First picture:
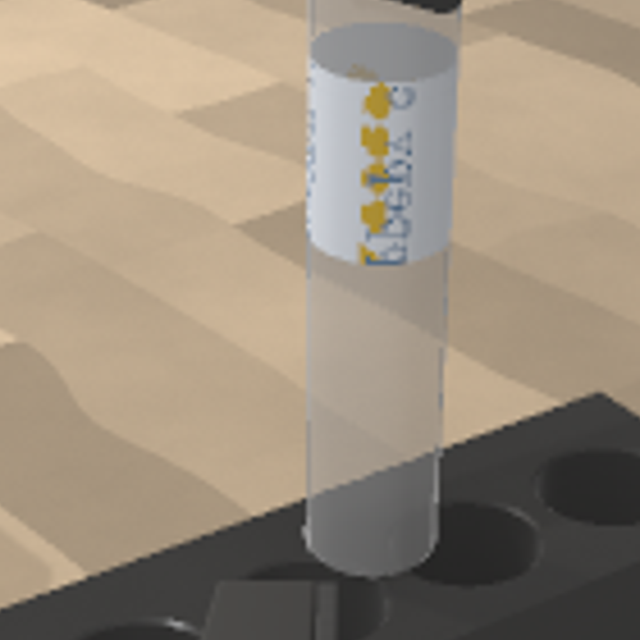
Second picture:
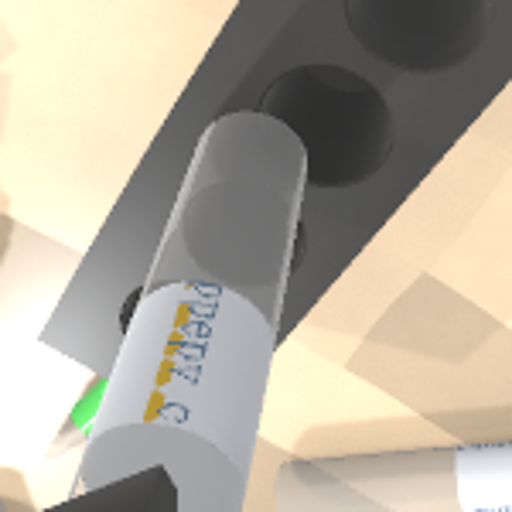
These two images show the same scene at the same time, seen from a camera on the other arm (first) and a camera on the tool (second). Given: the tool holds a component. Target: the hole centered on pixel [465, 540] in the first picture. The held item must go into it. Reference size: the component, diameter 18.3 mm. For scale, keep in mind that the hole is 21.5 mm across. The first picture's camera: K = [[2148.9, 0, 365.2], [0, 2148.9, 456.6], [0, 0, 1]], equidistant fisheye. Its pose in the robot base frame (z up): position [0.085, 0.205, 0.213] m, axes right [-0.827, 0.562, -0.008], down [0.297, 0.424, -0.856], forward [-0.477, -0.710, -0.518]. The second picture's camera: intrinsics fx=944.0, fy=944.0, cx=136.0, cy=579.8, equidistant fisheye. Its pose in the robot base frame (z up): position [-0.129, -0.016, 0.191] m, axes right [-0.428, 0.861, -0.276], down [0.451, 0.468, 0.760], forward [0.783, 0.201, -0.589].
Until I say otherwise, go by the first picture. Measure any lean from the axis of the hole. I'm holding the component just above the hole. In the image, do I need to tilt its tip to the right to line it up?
Yes
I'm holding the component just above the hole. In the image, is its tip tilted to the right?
No
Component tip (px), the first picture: [370, 541]
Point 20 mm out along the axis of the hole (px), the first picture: [467, 417]
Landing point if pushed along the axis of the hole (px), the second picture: [253, 155]
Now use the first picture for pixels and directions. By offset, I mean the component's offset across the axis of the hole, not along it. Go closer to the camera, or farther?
Farther.
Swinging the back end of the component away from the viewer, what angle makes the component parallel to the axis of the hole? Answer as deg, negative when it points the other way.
4
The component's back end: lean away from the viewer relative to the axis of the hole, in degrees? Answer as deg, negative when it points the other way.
-4
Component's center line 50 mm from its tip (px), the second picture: [201, 342]
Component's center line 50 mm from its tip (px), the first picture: [379, 226]
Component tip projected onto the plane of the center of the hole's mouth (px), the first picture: [370, 545]
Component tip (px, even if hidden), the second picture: [252, 157]
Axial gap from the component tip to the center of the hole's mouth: 0.7 mm
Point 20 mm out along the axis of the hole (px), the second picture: [308, 180]
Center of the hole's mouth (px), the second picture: [325, 127]
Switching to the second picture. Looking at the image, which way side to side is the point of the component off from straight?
Left
